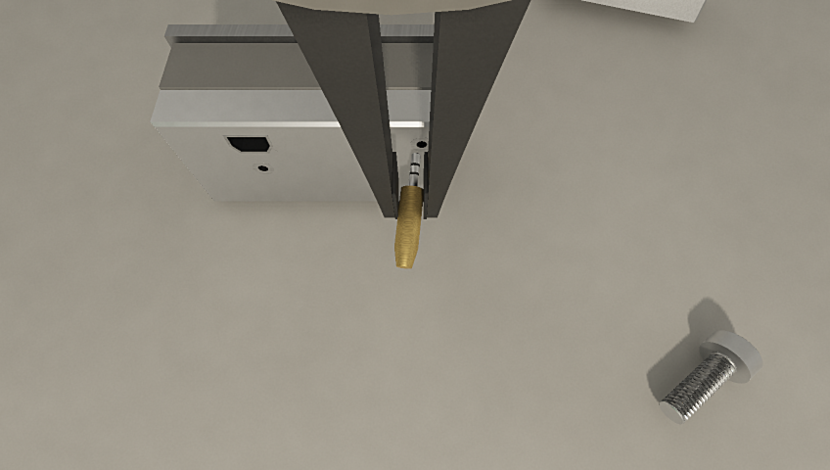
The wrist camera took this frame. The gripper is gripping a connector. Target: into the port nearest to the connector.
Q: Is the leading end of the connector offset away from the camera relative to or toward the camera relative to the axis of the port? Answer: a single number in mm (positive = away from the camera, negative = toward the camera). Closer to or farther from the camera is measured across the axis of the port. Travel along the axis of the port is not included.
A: 1
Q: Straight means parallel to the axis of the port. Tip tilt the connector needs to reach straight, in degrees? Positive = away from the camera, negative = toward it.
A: +14°
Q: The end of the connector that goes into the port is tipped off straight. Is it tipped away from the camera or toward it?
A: toward
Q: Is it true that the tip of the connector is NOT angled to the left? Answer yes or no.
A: yes
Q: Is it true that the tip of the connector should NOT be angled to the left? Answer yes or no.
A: no
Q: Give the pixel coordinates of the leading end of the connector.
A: (416, 153)
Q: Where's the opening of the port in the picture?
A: (421, 144)
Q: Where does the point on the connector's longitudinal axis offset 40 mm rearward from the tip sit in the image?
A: (405, 258)
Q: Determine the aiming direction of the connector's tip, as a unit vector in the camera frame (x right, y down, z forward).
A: [0.10, -0.97, 0.20]
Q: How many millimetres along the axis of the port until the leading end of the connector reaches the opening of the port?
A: 3 mm
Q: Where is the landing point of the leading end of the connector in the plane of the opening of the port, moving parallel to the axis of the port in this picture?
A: (416, 146)
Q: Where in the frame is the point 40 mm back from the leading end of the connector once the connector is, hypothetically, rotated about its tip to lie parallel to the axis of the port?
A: (416, 251)
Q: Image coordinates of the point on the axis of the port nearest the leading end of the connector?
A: (421, 152)
